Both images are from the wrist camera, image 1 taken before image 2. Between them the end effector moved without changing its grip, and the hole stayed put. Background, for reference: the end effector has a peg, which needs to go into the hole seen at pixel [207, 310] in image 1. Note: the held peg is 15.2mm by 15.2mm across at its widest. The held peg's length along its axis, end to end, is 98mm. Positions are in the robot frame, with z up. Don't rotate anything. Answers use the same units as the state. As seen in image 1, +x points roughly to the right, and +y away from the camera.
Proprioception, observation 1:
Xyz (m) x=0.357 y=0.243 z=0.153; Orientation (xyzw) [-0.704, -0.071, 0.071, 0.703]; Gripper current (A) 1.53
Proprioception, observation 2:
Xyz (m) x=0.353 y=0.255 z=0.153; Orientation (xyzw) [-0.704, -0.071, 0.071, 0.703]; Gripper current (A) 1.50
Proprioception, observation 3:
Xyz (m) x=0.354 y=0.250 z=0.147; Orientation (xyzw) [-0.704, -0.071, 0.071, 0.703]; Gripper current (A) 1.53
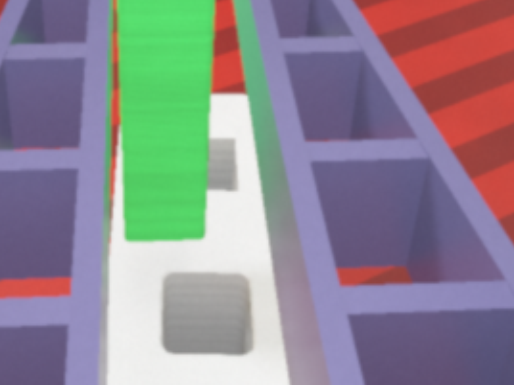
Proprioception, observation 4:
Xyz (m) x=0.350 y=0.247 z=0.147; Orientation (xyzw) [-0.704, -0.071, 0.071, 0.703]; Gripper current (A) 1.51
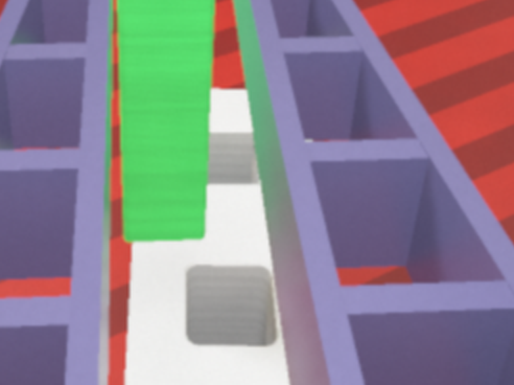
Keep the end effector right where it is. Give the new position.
x=0.350 y=0.247 z=0.147
